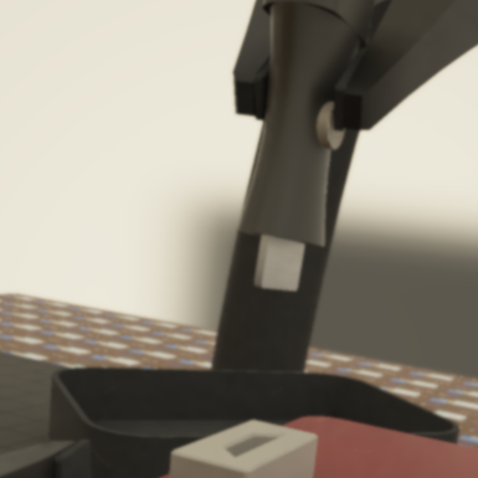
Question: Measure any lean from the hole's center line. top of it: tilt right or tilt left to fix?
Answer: left
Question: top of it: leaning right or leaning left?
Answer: right
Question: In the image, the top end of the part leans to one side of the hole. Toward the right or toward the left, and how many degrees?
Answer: Toward the right, 3.2°
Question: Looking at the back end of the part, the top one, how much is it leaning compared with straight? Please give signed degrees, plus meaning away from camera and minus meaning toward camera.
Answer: +3.1°
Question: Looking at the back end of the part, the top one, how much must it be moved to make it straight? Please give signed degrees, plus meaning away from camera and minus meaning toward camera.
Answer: -3.1°
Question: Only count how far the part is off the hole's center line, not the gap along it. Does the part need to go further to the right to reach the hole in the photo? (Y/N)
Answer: N
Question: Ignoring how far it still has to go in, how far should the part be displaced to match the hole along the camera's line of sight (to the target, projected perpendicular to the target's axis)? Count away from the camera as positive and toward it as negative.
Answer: +2.3 mm
